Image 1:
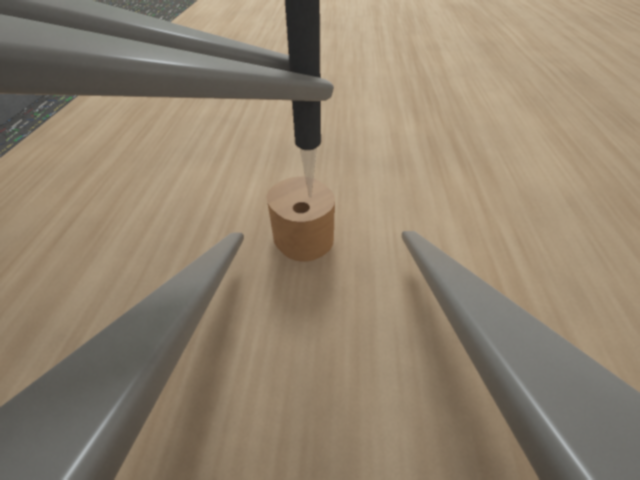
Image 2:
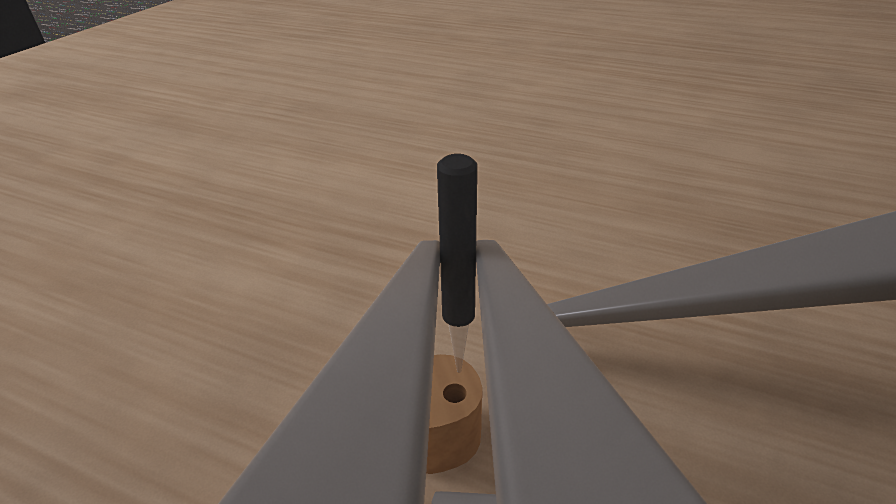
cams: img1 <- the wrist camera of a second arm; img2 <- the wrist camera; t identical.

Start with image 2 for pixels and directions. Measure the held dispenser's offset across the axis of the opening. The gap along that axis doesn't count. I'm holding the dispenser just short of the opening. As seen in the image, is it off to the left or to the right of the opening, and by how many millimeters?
To the right, 1.4 mm
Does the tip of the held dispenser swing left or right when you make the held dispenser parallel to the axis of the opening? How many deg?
0°
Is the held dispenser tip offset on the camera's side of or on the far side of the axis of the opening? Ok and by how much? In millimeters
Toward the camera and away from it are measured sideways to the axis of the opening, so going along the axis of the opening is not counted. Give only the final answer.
far side, 3.4 mm
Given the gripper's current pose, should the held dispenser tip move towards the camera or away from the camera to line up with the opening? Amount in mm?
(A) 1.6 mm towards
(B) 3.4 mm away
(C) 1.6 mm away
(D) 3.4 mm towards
D
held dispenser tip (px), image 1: (310, 196)
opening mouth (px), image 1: (301, 207)
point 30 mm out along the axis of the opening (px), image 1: (296, 138)
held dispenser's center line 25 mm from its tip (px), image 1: (307, 136)
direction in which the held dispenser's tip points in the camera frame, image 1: [0.02, 0.68, 0.73]
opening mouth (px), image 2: (454, 393)
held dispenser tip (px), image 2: (459, 371)
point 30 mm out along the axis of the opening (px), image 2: (453, 320)
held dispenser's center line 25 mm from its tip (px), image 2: (458, 309)
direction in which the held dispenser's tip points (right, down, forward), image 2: [0.02, 0.78, 0.62]
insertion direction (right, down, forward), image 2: [0.02, 0.78, 0.62]
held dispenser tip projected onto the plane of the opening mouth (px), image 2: (459, 383)
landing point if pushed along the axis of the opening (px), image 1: (310, 207)
